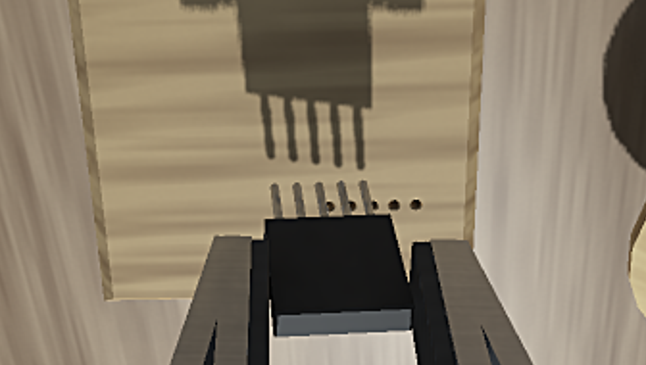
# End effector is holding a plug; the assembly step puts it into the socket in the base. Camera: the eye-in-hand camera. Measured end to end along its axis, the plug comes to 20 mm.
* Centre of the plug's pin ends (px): [318, 185]
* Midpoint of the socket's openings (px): [372, 205]
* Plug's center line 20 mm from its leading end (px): [344, 322]
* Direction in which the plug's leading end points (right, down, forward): [-0.07, -0.46, 0.88]
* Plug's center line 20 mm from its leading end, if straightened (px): [326, 308]
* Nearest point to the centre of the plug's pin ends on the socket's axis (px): [373, 213]
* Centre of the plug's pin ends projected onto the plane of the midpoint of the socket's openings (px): [318, 177]
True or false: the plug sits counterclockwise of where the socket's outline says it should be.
False.
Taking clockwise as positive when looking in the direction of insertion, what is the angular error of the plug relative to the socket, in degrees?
3°
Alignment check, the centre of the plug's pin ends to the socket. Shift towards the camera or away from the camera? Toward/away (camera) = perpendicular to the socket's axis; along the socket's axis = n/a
Away
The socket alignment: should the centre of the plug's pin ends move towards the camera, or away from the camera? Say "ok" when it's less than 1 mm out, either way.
Away
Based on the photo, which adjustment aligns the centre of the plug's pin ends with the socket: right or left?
Right
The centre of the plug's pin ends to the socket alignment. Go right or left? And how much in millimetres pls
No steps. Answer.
Right, 6 mm
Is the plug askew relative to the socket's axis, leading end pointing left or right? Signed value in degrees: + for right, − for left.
-4
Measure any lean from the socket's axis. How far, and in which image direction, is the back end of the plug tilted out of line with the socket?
4° to the right
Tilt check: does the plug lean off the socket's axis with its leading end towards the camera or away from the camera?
Towards
